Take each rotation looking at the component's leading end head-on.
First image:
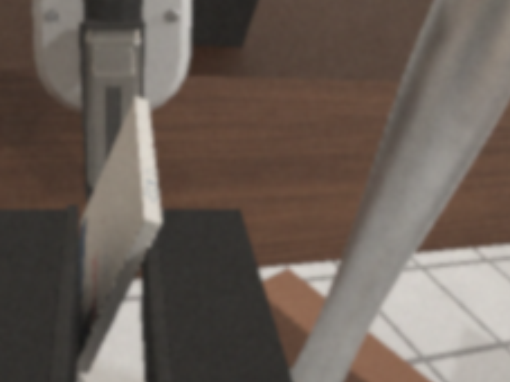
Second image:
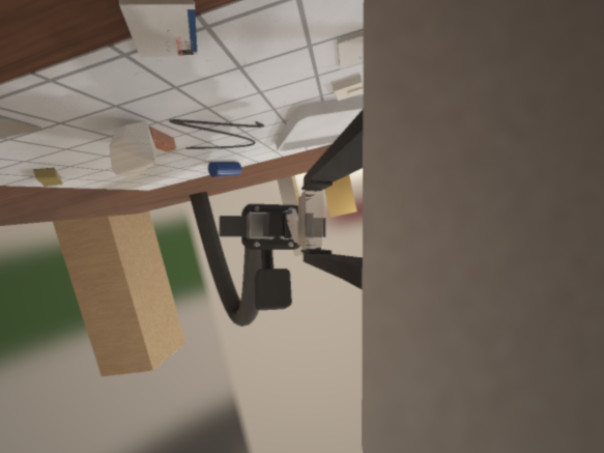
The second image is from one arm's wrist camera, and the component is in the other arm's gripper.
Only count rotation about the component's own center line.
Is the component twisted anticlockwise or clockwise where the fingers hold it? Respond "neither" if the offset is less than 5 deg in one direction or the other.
Anticlockwise
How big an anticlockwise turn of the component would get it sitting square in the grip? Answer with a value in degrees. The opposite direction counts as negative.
-21
